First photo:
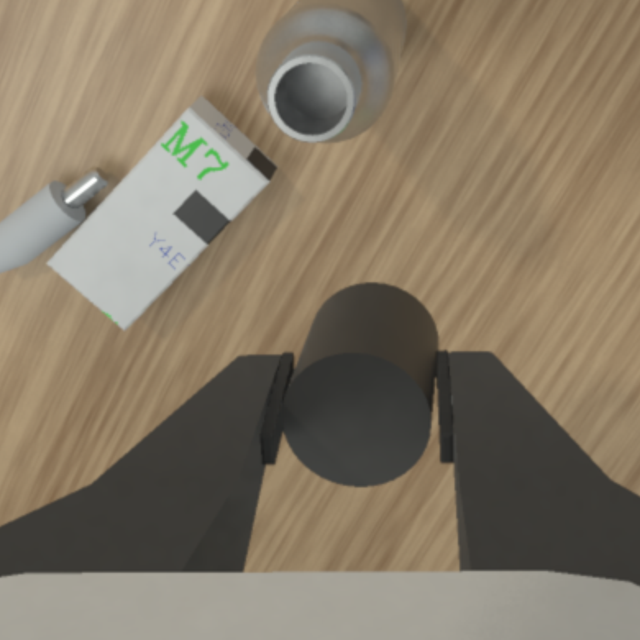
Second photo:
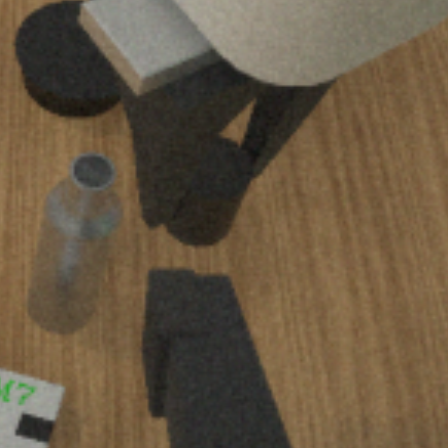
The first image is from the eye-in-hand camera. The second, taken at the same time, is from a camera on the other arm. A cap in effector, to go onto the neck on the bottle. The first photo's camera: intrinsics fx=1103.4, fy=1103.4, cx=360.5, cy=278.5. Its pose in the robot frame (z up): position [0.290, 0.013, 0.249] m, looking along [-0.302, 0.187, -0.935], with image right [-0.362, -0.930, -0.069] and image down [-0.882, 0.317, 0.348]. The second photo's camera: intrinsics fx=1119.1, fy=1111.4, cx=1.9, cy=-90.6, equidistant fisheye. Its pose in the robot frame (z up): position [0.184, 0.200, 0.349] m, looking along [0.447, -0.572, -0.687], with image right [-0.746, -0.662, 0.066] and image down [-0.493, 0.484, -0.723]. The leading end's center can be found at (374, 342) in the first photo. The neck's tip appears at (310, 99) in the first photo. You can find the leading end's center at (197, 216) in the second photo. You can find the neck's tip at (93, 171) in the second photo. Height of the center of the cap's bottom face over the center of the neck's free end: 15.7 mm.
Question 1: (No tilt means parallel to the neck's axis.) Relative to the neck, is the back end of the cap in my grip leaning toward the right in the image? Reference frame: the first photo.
No
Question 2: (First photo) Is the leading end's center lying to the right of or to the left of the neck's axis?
Right
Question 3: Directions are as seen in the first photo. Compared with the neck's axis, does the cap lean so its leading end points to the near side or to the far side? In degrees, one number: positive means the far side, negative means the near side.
-1
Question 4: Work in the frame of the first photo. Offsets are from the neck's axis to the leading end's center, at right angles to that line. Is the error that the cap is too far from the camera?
Yes
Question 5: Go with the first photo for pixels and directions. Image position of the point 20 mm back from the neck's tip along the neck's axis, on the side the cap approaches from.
(293, 129)
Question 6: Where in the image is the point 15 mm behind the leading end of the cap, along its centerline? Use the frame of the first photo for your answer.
(363, 387)
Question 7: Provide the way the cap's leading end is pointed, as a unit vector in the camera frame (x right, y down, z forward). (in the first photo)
[0.11, -0.35, 0.93]
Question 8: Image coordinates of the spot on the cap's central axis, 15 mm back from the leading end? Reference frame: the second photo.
(207, 186)
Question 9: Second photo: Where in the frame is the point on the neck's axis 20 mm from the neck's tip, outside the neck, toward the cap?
(102, 130)
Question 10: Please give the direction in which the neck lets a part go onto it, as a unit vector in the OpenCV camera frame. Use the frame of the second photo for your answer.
[-0.07, 0.72, 0.69]
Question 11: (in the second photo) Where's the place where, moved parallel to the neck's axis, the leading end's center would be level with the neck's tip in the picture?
(185, 245)
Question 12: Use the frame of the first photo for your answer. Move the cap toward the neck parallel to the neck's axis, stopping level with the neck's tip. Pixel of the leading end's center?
(380, 302)
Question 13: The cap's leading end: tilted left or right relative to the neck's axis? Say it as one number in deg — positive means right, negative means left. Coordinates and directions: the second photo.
+1
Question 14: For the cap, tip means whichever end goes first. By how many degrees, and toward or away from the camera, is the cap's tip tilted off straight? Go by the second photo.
2 degrees, away from the camera.
